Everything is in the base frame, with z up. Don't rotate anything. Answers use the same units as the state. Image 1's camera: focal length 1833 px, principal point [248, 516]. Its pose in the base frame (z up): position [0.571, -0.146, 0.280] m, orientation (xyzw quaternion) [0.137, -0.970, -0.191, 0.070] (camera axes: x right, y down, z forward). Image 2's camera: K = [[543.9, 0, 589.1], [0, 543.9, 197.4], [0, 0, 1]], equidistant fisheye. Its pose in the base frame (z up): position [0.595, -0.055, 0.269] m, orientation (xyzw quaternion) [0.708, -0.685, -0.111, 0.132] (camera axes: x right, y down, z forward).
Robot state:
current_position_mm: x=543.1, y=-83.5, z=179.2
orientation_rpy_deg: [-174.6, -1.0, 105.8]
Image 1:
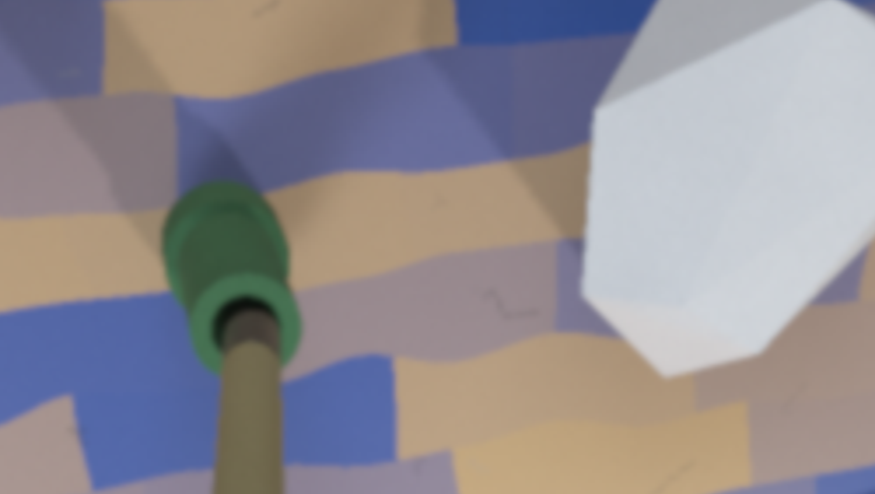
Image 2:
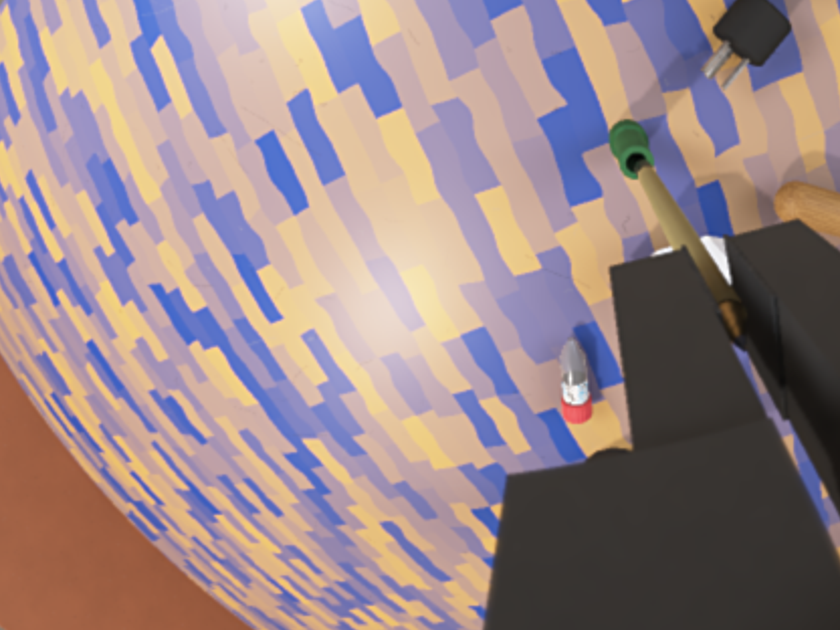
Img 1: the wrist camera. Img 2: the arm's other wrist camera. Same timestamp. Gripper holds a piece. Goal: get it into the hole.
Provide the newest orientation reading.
[-174.6, -1.0, 105.8]

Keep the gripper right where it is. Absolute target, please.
x=543.1, y=-83.5, z=179.2
